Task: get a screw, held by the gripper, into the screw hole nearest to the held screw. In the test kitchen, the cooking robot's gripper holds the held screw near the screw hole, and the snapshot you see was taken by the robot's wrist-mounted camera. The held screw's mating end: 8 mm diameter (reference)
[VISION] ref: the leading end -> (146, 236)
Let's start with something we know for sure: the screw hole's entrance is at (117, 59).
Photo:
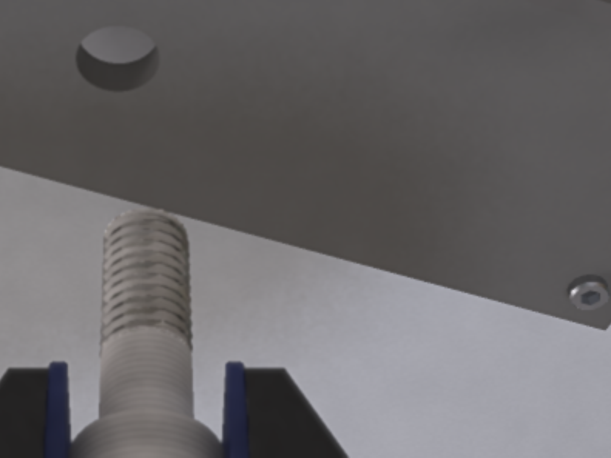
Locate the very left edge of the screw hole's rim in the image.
(75, 58)
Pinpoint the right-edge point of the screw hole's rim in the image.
(159, 59)
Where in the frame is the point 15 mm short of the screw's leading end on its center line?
(146, 368)
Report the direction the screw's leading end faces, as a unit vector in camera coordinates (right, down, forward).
[0.00, -0.53, 0.85]
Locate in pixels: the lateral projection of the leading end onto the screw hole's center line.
(114, 197)
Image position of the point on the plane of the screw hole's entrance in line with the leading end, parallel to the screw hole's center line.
(146, 96)
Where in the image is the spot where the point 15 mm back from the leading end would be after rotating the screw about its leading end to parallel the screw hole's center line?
(146, 368)
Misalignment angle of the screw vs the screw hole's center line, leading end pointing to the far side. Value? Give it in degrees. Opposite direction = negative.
-0.1
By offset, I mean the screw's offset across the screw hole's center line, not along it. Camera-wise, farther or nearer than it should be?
Farther
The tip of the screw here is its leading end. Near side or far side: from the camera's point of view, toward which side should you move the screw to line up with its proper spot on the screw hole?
Near side
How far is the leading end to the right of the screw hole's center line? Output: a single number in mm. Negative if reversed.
+3.0
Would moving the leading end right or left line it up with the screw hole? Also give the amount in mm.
3.0 mm left
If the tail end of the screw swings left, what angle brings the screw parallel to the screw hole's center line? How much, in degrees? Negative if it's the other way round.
+0.1
